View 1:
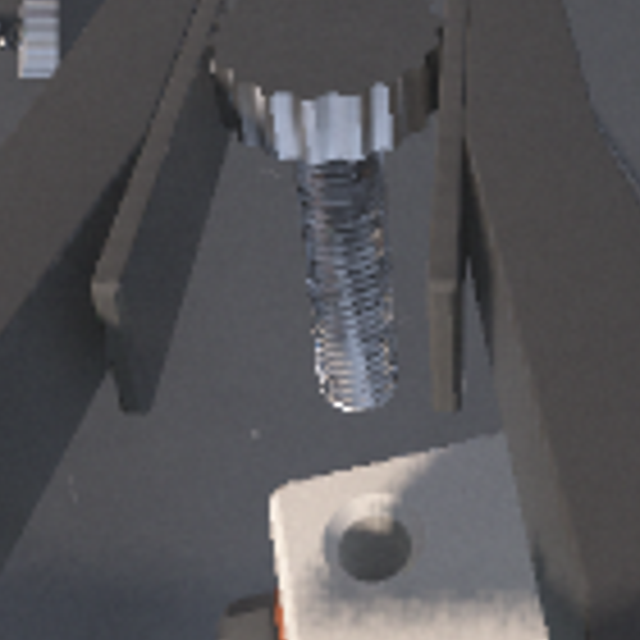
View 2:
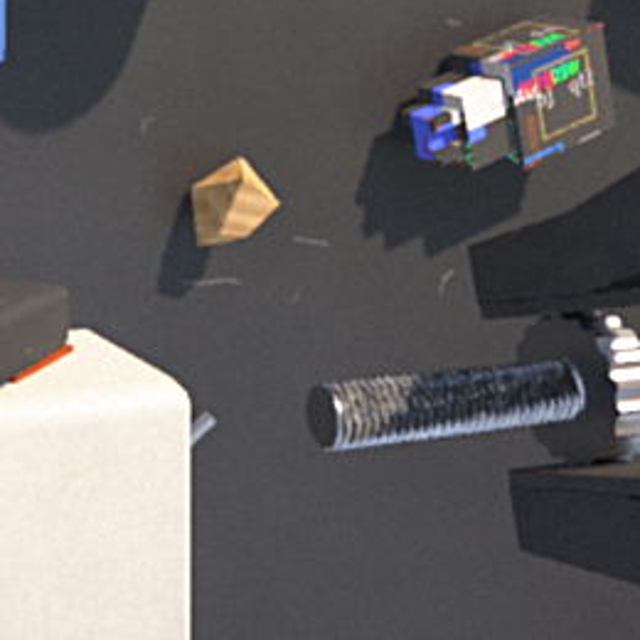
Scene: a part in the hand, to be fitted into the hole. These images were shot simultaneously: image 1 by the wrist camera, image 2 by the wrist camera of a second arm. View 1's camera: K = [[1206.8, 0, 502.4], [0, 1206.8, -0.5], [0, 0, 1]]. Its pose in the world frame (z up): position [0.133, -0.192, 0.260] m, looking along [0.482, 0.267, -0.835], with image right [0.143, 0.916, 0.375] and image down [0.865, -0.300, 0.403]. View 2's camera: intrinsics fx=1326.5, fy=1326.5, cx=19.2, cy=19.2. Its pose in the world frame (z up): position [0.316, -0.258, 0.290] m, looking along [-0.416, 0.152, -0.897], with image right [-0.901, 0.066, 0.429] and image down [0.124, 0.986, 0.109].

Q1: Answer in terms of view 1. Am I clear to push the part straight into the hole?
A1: Yes. It's lined up and straight, so slide it straight in.
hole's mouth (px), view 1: (374, 538)
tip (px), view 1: (359, 381)
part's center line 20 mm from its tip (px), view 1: (345, 233)
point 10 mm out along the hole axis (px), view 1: (368, 482)
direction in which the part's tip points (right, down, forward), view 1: [0.00, 0.85, 0.53]
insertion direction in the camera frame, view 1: [0.00, 0.85, 0.53]
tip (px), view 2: (322, 417)
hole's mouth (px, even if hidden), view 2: (124, 441)
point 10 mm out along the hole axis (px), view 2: (202, 431)
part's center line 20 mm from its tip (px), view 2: (460, 401)
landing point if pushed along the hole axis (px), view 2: (123, 440)
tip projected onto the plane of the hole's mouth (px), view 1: (373, 538)
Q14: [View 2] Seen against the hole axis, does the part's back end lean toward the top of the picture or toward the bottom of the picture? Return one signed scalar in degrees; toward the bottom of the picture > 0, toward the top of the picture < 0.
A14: 0.1
